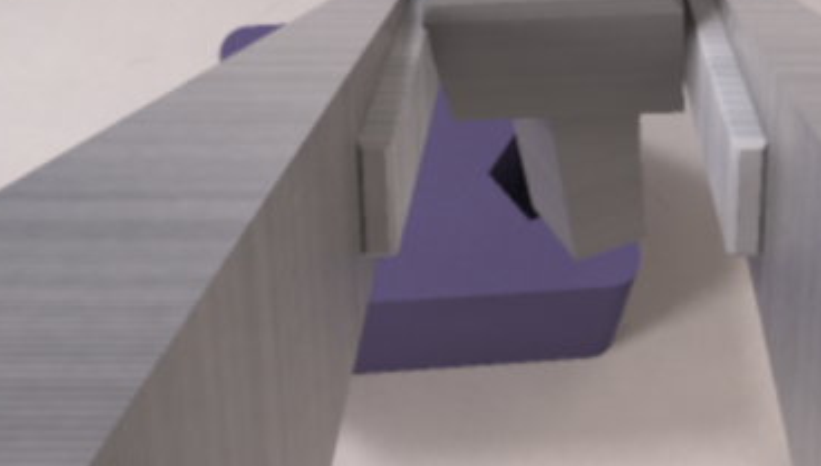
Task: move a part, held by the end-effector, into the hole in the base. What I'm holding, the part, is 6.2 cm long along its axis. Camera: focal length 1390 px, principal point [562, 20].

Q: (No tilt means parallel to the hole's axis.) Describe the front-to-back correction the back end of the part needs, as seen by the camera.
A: Leaning toward the camera

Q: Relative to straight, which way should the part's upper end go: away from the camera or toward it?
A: Its upper end should go toward the camera.

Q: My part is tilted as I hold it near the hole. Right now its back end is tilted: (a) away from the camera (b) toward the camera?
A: a

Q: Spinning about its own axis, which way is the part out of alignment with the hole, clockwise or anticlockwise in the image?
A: It's out clockwise.

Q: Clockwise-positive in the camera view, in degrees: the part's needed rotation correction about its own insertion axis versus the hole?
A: -5°

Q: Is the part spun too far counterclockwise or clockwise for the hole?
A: Clockwise

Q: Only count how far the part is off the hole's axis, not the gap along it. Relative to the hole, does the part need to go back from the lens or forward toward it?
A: Back from the lens, 13.4 mm.

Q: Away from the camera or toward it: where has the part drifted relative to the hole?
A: Toward it

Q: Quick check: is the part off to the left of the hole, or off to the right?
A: It's off to the right.

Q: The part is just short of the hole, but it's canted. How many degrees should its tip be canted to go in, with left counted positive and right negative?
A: +8°

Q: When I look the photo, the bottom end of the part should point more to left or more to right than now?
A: left

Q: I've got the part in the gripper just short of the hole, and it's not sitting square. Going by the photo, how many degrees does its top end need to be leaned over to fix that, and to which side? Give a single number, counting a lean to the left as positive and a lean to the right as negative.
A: -8°
